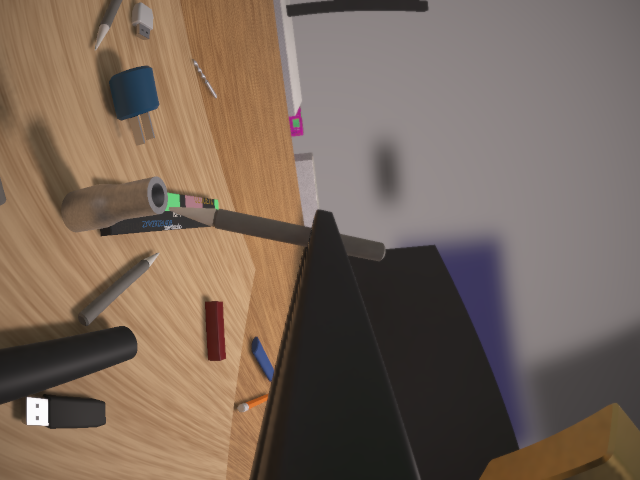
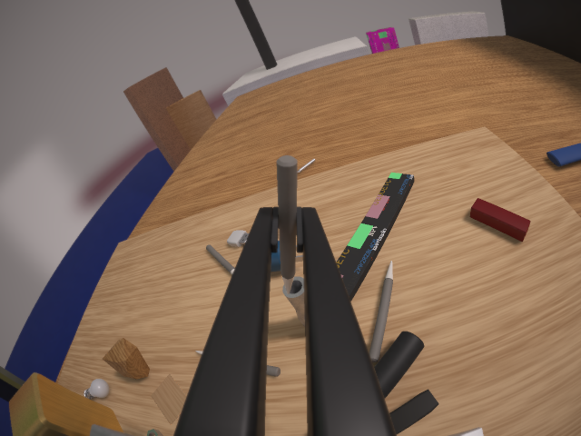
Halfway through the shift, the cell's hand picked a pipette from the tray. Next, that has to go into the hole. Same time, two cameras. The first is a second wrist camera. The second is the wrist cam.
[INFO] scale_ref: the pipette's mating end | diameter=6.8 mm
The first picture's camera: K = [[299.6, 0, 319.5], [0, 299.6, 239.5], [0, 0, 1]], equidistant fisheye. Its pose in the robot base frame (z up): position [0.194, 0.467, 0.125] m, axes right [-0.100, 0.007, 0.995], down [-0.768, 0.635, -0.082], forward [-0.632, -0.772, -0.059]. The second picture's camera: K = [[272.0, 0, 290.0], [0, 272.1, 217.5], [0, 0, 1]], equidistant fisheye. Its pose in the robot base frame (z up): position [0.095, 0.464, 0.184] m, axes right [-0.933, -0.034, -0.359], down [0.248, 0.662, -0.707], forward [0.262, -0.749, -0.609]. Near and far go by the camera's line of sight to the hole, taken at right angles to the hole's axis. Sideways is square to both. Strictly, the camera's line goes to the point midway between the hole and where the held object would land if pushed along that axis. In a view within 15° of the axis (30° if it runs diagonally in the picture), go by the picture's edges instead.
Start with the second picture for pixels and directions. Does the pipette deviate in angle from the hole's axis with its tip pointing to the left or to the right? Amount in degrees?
18° left

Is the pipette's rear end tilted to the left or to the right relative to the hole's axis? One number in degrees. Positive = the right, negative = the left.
18

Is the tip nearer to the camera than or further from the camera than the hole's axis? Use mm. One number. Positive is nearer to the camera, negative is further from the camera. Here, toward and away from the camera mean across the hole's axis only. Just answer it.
10

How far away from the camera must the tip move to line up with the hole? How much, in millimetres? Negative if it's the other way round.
10

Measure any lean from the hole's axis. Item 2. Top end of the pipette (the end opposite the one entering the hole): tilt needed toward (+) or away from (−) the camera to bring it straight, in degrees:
-11°

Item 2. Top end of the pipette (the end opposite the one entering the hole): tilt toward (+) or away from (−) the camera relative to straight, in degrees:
11°
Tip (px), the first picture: (169, 208)
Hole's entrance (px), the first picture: (158, 195)
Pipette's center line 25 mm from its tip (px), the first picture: (232, 221)
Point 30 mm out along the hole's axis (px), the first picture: (223, 184)
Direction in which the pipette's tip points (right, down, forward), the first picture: [-0.96, -0.20, -0.17]
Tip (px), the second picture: (288, 293)
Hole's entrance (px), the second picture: (294, 286)
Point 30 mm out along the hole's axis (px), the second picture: (274, 257)
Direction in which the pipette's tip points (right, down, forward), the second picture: [0.00, 0.75, 0.66]
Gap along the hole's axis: 11 mm
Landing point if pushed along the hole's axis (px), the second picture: (294, 302)
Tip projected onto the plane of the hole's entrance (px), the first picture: (147, 211)

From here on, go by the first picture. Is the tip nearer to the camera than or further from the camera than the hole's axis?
Nearer

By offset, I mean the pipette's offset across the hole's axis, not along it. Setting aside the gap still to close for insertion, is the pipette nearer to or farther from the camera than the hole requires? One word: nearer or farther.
nearer
